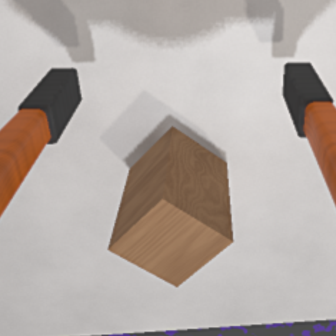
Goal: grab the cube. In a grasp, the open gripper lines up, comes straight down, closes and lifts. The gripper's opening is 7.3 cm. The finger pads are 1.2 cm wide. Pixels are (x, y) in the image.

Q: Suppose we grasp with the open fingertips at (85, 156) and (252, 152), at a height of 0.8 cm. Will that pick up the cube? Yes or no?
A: No
